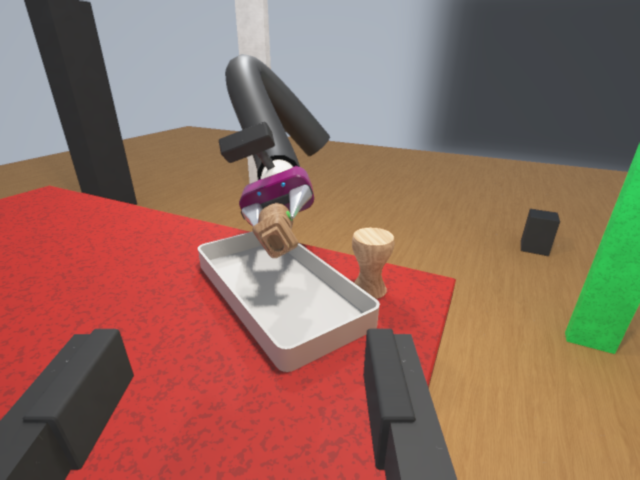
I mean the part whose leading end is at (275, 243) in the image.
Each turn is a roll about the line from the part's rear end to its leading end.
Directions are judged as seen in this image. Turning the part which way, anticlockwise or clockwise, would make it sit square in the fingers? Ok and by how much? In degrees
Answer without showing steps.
Clockwise, 8.6°
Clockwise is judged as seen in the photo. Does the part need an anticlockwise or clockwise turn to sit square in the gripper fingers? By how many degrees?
Clockwise, 8.6°
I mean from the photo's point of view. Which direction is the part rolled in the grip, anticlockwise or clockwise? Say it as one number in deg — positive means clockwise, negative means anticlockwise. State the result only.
-8.6
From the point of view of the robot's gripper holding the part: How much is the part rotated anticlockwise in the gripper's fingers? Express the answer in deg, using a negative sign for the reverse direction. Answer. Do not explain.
-8.6
